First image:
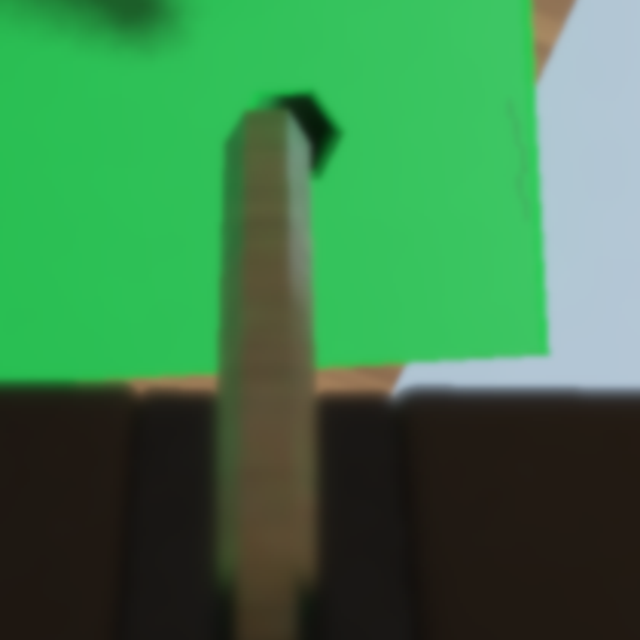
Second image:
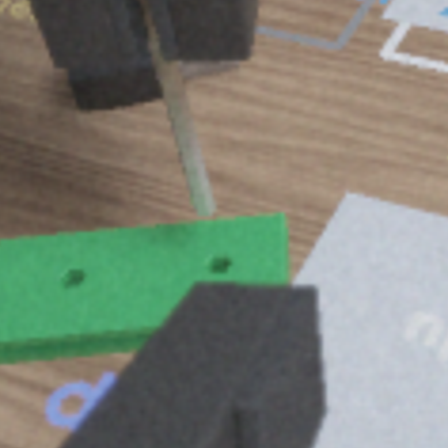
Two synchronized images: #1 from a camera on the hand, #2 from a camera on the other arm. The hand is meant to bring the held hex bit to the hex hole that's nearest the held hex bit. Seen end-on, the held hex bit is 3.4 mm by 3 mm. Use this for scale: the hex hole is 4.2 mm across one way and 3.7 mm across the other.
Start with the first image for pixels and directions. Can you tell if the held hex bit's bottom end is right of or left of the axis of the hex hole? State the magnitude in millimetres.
0.9 mm left

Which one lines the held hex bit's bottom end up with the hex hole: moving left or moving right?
Right

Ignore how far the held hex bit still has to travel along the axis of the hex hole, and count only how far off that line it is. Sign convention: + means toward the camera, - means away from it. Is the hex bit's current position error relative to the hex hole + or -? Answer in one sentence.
The error is +.

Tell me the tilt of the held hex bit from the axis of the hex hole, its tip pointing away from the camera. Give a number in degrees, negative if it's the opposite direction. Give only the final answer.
-1

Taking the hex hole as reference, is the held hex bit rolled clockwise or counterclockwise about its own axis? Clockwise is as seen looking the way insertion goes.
Clockwise
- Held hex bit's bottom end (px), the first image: [266, 141]
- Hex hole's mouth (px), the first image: [287, 136]
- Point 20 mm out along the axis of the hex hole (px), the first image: [290, 331]
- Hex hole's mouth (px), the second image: [218, 263]
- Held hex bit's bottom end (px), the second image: [205, 210]
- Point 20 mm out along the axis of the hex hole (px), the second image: [195, 175]
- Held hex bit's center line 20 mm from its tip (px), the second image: [181, 118]
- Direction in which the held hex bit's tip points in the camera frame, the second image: [0.03, 0.70, 0.71]
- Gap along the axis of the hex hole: 9.0 mm
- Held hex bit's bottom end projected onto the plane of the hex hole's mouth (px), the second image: [214, 247]
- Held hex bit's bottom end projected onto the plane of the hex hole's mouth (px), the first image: [266, 64]

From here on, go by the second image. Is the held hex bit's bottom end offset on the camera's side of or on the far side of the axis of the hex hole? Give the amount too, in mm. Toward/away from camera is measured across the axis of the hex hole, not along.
3.4 mm to the far side
